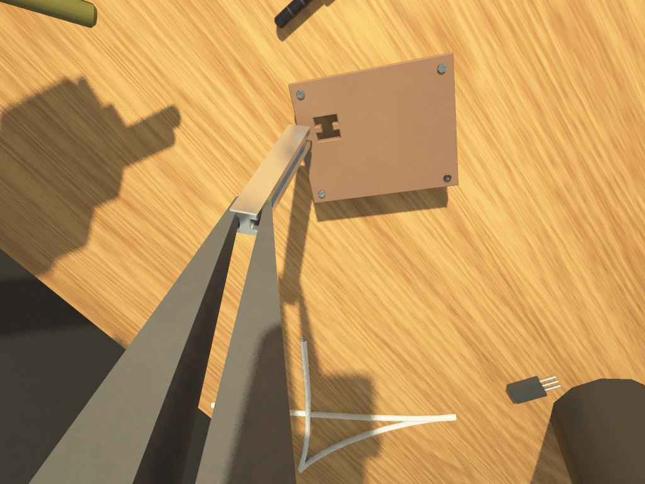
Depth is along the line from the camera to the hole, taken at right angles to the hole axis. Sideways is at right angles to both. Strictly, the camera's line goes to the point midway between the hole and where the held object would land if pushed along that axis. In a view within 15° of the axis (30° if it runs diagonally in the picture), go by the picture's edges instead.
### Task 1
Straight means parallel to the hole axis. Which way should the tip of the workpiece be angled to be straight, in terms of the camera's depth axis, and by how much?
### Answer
Away from the camera, 13°

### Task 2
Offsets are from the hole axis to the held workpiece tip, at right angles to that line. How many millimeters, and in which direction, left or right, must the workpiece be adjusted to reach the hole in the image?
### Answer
10.1 mm, right

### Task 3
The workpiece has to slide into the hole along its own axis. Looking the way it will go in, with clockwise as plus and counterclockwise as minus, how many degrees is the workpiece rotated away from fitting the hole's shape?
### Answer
+15°

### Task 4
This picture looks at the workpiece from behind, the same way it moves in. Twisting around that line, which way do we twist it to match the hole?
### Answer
Counterclockwise.

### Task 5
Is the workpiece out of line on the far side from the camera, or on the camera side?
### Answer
On the far side from the camera, 8.3 mm.

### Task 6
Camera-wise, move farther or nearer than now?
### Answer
Nearer
